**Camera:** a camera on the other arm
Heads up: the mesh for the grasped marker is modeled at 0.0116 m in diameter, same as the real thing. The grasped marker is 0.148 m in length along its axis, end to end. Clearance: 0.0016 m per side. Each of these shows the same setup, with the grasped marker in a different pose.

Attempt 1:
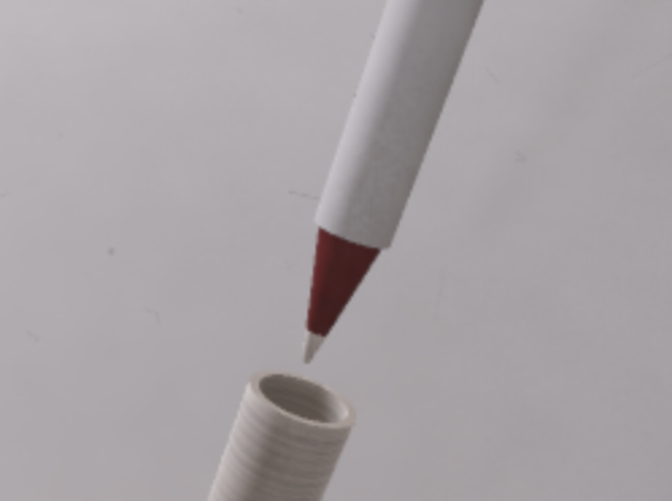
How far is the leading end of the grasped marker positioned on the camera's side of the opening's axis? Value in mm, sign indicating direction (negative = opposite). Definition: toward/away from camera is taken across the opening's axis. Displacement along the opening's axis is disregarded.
-0.1
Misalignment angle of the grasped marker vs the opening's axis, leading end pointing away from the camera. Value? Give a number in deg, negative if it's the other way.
-3
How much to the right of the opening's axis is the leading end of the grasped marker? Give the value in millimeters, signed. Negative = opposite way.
-1.6
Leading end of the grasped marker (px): [305, 362]
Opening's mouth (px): [303, 398]

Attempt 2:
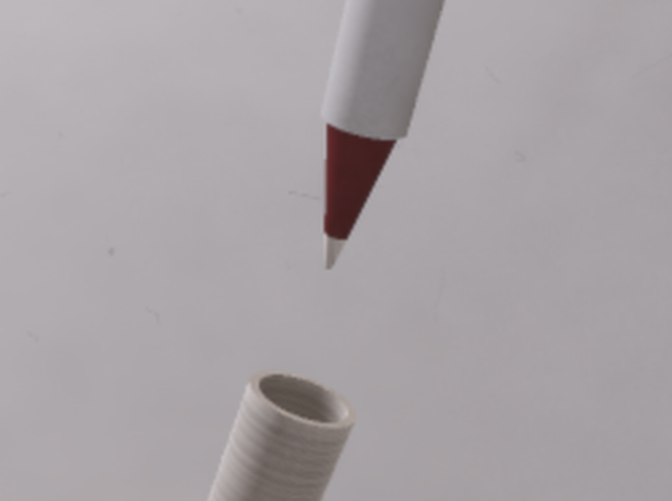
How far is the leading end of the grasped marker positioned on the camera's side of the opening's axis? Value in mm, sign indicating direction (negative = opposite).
1.5
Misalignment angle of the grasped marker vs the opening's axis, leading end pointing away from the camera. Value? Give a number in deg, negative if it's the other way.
7
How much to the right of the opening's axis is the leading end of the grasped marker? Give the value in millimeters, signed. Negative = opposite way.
-3.5
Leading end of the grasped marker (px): [327, 268]
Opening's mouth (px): [303, 398]

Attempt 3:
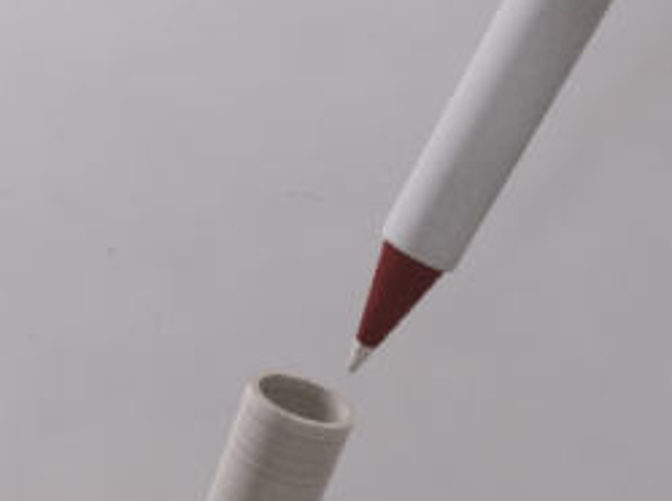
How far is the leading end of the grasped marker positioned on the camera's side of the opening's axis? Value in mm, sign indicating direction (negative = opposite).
2.0
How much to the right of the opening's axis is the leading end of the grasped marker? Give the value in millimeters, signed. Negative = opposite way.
5.2
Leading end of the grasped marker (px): [350, 371]
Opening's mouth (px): [303, 398]

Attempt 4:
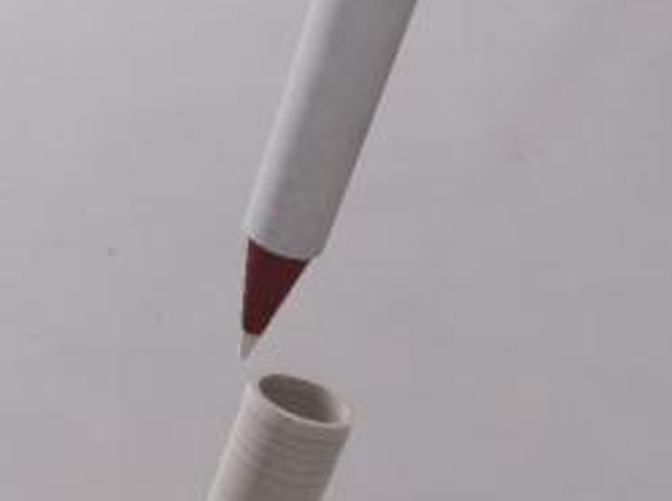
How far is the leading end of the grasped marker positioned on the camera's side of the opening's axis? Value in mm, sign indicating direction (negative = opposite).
2.7
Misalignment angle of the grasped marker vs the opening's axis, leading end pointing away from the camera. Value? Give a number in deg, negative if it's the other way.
10
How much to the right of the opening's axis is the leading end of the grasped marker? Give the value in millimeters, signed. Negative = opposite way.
-11.0
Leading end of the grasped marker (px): [242, 356]
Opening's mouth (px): [303, 398]

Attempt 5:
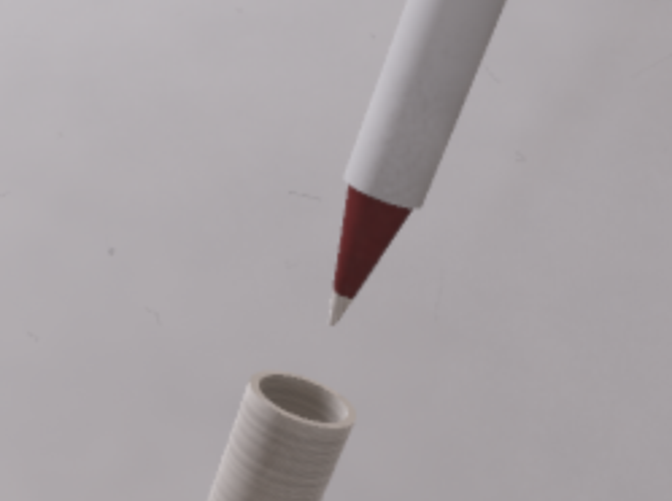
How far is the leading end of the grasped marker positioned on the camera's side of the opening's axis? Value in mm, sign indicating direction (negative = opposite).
0.0
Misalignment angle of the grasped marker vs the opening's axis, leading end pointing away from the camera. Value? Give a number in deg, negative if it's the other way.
0
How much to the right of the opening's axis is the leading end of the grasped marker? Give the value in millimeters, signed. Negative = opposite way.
0.0
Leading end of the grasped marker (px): [331, 324]
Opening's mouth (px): [303, 398]
